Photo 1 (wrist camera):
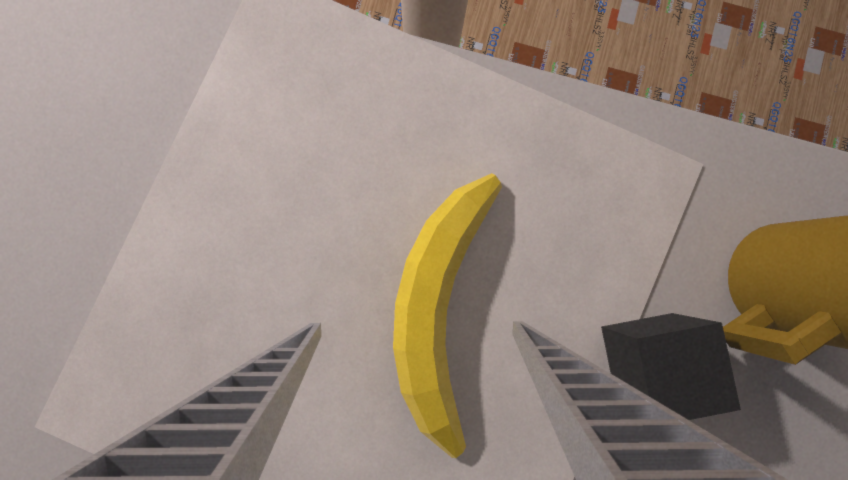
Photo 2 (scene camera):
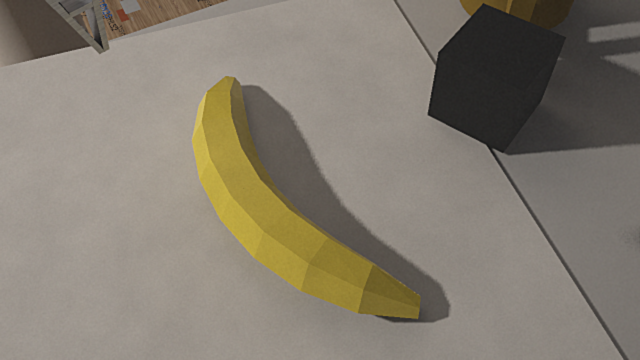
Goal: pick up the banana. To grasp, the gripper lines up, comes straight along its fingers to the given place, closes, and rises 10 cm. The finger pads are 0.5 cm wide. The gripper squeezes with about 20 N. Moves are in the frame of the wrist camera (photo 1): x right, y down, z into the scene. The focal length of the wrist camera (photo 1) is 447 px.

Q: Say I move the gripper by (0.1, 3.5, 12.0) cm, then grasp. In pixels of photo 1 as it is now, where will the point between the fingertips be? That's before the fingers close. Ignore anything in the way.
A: (422, 347)

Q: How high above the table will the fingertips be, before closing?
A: 1.1 cm

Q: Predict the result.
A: It's held firmly, and lifts cleanly.

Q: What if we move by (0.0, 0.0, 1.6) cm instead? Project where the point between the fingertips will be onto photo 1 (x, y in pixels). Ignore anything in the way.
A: (417, 320)

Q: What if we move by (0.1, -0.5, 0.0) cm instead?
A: (420, 313)

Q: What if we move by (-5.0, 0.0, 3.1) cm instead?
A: (294, 313)

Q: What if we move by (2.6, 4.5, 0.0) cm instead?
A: (493, 464)
